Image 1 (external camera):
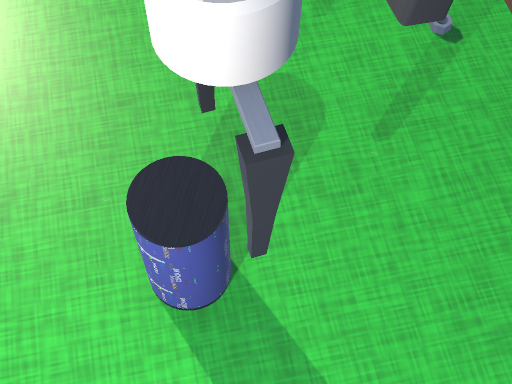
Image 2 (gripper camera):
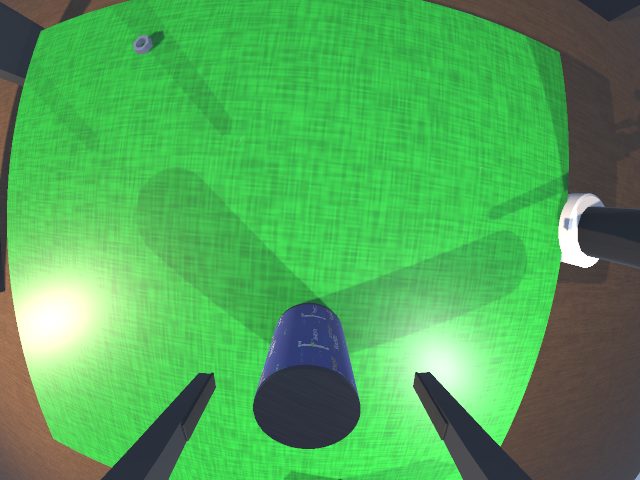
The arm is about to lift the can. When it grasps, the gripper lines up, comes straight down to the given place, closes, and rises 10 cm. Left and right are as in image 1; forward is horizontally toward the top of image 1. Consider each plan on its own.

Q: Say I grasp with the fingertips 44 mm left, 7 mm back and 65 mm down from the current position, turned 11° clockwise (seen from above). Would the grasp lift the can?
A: Yes

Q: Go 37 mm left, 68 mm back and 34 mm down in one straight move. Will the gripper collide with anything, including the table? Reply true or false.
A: true

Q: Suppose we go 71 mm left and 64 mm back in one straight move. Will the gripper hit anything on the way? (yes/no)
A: no

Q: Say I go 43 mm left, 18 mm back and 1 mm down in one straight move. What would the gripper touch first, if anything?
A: Nothing

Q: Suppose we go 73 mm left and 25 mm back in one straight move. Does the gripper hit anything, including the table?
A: No.
